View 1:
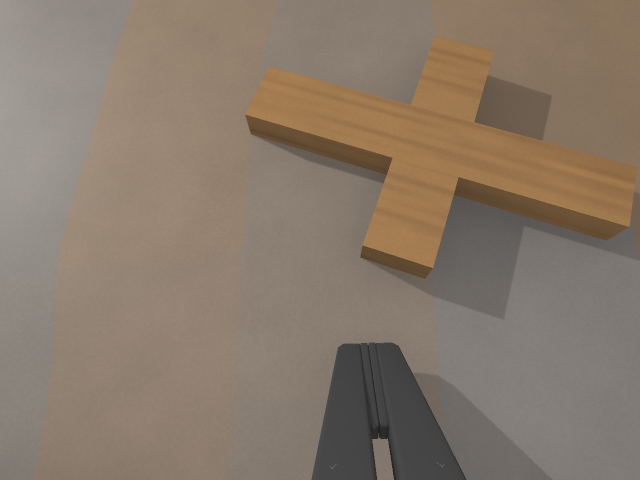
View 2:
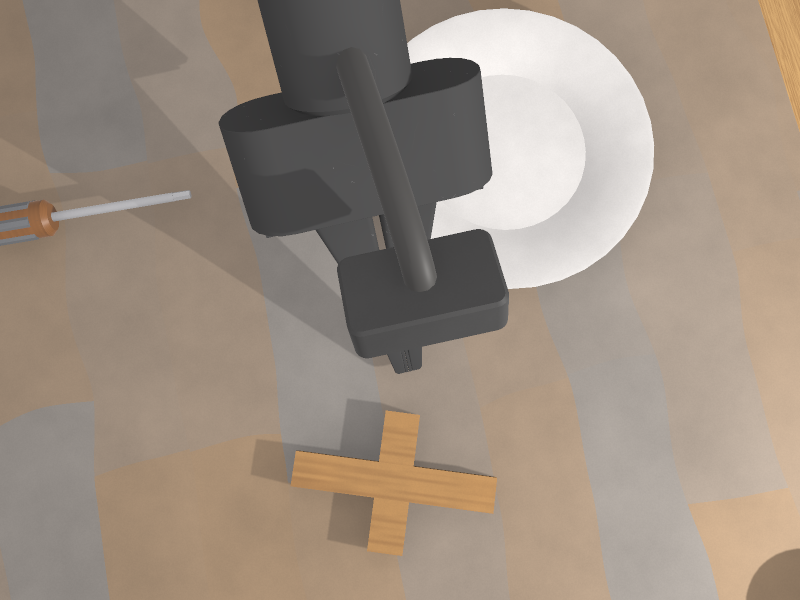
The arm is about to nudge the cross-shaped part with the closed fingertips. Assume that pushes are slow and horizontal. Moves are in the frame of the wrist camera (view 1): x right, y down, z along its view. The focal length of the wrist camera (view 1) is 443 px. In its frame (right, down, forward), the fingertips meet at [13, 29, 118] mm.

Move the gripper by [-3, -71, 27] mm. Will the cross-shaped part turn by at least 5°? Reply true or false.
true

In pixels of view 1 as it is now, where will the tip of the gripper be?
[348, 111]

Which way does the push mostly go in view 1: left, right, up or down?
up

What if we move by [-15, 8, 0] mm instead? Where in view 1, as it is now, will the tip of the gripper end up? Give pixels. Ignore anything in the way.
[310, 379]

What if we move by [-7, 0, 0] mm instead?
[340, 348]

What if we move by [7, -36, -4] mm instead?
[396, 211]
